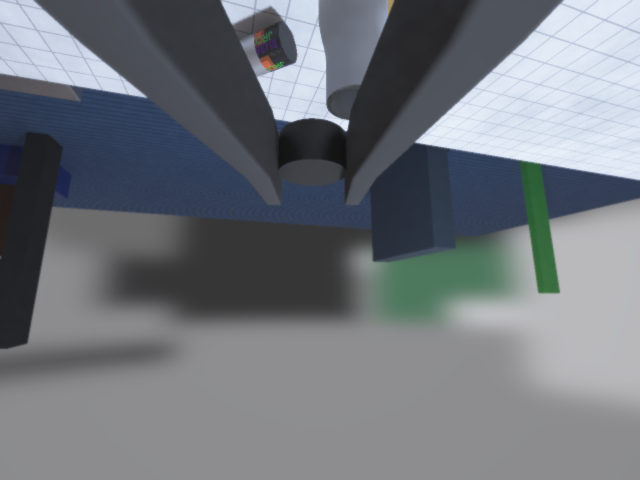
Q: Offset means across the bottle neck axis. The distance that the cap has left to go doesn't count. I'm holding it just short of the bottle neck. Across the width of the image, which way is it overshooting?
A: To the left.
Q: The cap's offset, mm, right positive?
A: -15.5 mm
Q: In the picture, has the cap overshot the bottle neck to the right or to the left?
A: It has overshot to the left.
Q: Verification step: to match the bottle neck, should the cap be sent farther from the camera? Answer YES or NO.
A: NO
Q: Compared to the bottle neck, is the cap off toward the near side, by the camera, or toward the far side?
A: Toward the far side, 5.8 mm.
